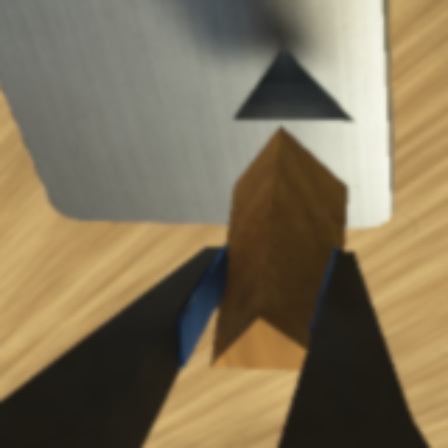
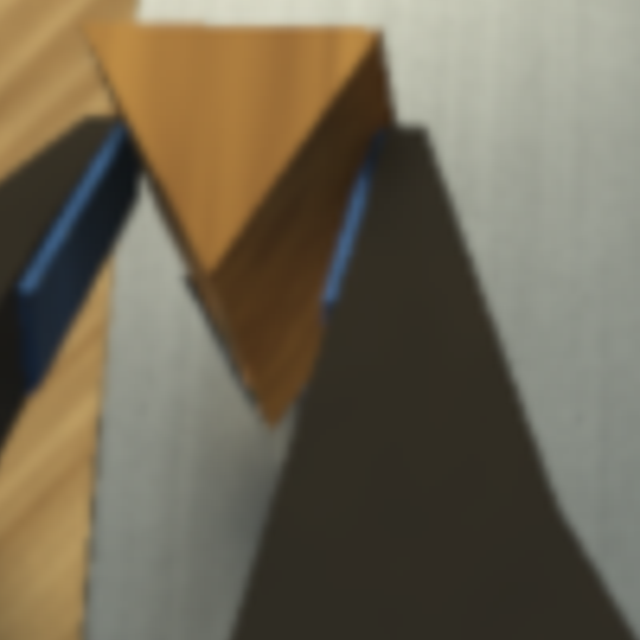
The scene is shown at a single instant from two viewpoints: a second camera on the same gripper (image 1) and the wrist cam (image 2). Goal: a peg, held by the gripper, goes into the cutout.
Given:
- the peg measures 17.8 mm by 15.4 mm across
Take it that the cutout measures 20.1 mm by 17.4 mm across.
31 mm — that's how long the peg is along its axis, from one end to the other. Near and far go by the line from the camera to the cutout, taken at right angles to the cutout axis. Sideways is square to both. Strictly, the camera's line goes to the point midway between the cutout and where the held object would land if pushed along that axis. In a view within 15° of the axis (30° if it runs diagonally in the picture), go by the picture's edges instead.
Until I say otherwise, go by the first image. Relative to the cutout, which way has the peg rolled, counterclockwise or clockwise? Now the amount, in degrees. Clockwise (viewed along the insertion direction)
0.0°

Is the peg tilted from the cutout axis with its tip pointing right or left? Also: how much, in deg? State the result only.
0.3° left

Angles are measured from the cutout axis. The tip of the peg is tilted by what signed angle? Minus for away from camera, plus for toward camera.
+1.6°

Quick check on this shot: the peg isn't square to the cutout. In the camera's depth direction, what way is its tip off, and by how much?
Toward the camera, 1.6°

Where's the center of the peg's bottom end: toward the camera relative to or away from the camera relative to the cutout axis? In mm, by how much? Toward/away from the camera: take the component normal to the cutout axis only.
1 mm away
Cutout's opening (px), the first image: x=290, y=96
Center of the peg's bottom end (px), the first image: x=287, y=166
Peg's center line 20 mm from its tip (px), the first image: x=275, y=283
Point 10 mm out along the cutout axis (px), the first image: x=284, y=147
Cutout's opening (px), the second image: x=311, y=353
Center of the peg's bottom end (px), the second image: x=281, y=288
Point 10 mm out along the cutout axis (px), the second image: x=296, y=312
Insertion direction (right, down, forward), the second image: [0.01, 0.45, 0.89]
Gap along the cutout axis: 13 mm
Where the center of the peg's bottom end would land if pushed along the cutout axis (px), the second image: x=301, y=344
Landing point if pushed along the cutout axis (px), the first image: x=295, y=99

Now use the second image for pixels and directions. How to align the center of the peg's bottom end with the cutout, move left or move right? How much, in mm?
0 mm
